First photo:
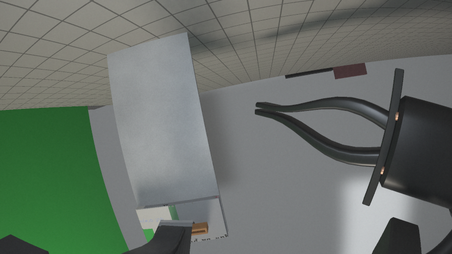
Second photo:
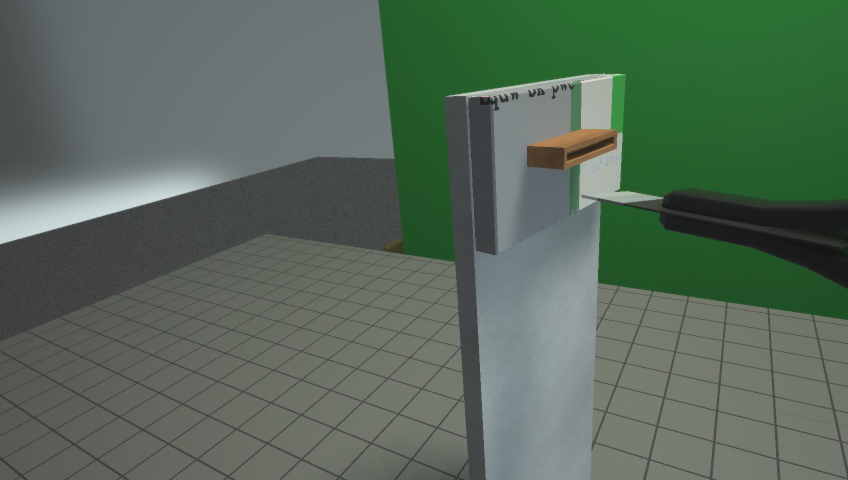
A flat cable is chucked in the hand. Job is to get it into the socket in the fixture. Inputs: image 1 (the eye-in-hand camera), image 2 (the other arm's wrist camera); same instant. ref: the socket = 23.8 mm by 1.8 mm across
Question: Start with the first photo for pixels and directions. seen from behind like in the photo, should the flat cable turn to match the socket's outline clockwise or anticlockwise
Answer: anticlockwise
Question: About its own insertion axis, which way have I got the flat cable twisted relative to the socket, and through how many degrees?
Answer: Clockwise, through 11 degrees.
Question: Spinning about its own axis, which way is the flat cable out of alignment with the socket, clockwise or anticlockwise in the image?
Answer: It's out clockwise.
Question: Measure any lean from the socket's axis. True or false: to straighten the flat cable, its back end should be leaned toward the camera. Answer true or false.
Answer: false
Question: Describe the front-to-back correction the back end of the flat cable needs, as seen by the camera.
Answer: Leaning away from the camera
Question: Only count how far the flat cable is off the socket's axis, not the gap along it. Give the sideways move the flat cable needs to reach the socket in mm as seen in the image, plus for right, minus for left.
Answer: +10.9 mm
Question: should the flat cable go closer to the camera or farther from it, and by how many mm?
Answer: farther from the camera, 7.8 mm
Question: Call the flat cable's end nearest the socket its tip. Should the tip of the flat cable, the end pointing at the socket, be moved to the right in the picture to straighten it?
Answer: Yes
